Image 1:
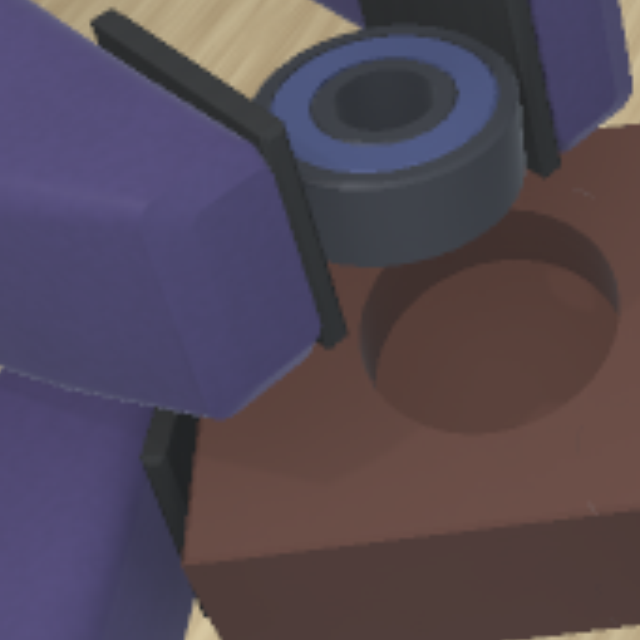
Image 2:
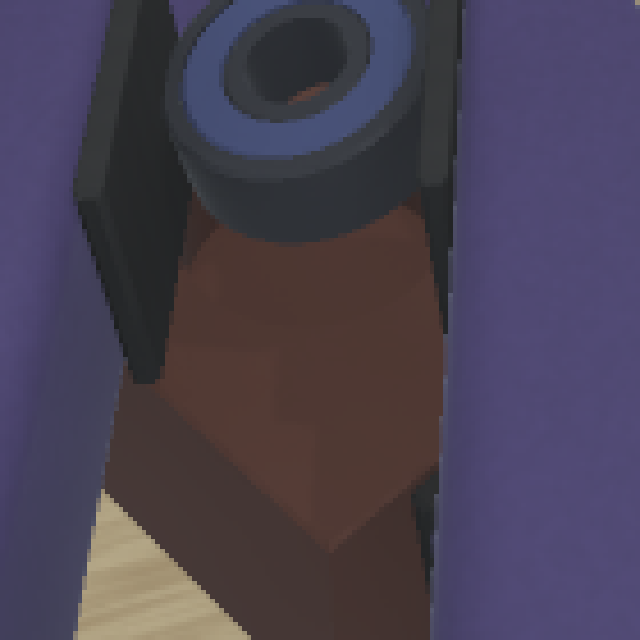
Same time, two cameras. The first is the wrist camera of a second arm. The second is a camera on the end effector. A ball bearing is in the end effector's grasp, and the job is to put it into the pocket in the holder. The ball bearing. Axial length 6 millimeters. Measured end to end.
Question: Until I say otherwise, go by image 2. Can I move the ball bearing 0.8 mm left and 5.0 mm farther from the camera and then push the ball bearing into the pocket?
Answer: No. Tilt the ball bearing's back end 12° right and 6° farther from the camera, pivoting on its leading end. Then make that move, and slide it straight in.

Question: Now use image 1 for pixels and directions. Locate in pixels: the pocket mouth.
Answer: [490, 316]

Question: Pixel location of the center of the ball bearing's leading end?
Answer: [394, 177]

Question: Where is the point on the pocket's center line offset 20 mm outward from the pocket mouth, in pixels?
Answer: [445, 131]

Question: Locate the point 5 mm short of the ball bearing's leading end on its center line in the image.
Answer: [386, 114]

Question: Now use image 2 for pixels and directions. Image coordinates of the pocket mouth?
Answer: [314, 218]

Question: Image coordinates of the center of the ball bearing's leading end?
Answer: [322, 125]

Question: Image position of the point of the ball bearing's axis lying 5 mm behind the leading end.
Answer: [301, 72]

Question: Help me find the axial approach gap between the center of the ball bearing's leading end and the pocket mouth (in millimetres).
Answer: 13.0 mm

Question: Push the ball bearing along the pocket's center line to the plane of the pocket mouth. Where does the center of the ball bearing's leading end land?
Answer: [329, 276]

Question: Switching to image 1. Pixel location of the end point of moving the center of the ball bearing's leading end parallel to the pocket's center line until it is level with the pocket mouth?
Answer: [426, 292]

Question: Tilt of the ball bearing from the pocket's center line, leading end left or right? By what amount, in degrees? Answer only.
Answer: Left, 6°
